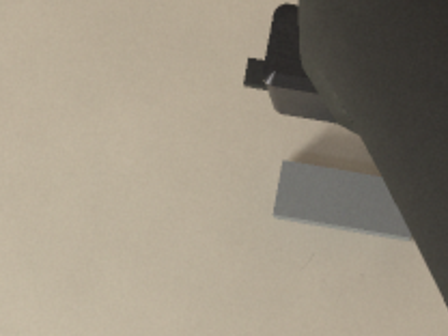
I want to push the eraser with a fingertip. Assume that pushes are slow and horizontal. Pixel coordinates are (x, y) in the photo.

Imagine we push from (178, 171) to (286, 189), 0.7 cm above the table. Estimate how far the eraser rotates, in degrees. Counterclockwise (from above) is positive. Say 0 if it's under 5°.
0
